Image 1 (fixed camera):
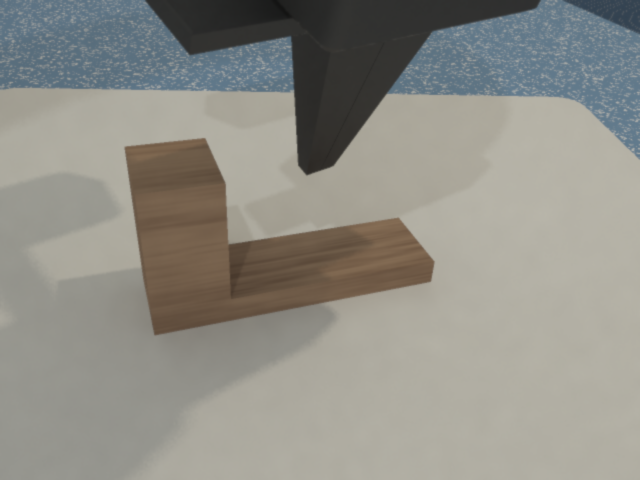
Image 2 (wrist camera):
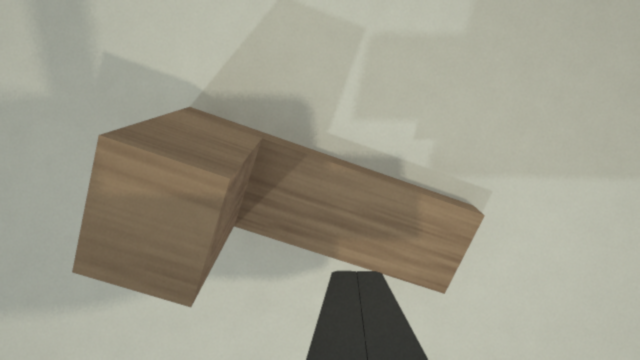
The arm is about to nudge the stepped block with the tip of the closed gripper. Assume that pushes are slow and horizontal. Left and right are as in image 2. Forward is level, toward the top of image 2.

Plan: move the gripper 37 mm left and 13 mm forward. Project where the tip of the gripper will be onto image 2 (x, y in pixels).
(202, 228)

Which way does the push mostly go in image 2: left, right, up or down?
left

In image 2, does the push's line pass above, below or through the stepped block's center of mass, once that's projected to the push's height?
Through it

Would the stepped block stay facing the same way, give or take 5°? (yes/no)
yes
